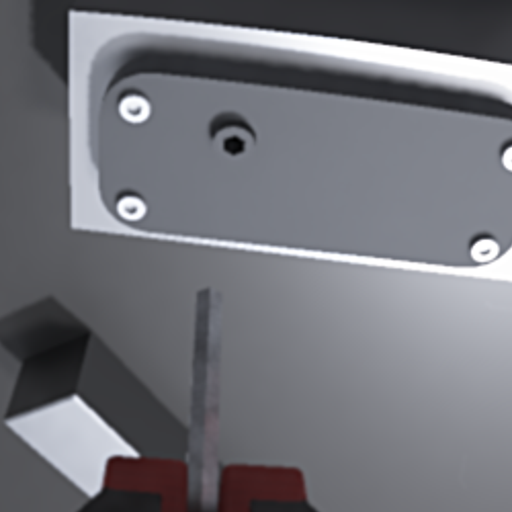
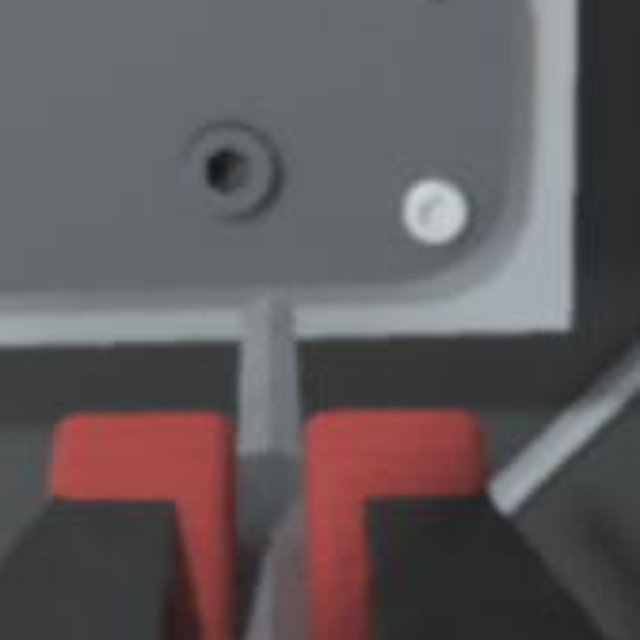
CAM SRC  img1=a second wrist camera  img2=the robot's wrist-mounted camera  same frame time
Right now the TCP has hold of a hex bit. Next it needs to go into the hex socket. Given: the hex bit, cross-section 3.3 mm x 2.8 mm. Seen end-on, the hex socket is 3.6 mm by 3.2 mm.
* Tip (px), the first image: (209, 296)
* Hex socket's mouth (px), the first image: (234, 145)
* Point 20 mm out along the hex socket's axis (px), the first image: (224, 230)
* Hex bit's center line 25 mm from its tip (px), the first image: (201, 478)
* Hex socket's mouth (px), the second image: (227, 171)
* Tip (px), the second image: (268, 321)
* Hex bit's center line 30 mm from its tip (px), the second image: (270, 551)
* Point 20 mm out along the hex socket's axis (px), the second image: (241, 253)
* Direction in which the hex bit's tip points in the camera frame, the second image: [-0.02, -0.15, 0.99]
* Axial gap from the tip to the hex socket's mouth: 32.6 mm
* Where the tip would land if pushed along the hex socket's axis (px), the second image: (240, 172)
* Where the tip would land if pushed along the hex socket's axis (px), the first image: (228, 143)
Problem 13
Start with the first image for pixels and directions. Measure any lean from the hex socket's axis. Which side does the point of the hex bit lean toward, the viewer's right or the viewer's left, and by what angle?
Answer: The viewer's left, 3°
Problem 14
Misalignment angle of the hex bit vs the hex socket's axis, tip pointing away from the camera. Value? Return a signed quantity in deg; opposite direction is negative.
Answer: 0
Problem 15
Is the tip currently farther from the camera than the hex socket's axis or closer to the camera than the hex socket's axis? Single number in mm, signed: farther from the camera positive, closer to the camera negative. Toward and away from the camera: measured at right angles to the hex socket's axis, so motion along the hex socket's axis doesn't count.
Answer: -0.1
